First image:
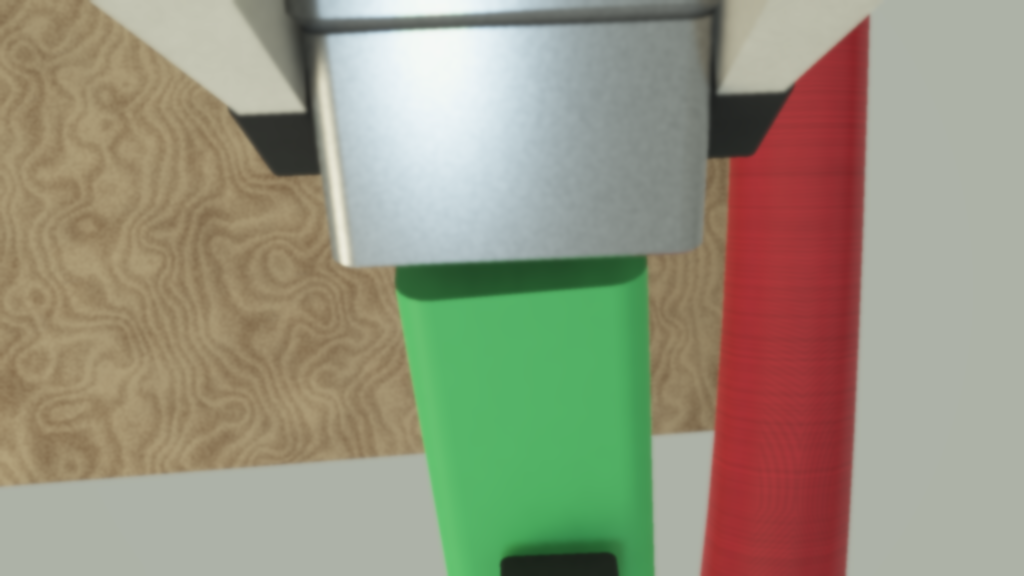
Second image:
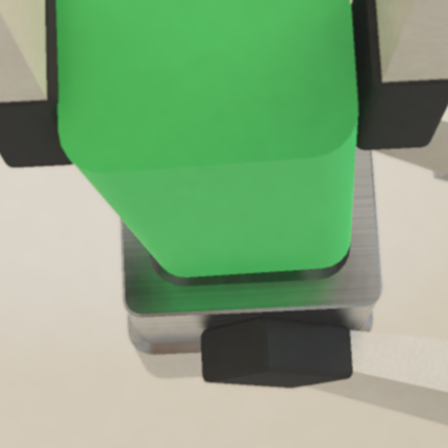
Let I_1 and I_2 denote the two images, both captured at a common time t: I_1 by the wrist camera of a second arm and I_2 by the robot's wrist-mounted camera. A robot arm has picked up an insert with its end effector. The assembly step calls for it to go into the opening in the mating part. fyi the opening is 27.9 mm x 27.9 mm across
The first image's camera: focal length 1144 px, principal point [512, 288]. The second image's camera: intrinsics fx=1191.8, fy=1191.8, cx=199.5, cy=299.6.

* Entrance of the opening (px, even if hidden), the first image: [514, 182]
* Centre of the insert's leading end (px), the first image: [518, 224]
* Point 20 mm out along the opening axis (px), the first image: [520, 336]
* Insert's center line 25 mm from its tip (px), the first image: [535, 394]
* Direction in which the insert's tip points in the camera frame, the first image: [-0.09, -0.81, -0.58]
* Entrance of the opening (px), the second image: [246, 186]
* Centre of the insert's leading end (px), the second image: [248, 176]
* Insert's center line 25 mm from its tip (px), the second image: [232, 124]
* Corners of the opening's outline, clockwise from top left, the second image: [143, 97], [339, 87], [352, 278], [150, 288]
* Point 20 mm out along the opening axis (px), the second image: [247, 139]
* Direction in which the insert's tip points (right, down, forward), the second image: [0.11, 0.14, 0.98]
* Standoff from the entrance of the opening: 5 mm
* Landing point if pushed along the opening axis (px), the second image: [248, 187]
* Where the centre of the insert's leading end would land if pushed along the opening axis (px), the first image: [516, 182]

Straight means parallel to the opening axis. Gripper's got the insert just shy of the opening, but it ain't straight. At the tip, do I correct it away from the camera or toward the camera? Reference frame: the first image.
Away

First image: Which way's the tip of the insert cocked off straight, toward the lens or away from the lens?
Toward

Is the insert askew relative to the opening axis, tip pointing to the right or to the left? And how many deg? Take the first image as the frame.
3° left

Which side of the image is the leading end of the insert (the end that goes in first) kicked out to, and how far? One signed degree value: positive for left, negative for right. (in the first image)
3°

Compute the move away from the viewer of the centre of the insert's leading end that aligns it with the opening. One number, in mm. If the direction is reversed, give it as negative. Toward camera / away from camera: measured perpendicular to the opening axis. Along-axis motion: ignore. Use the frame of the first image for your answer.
0
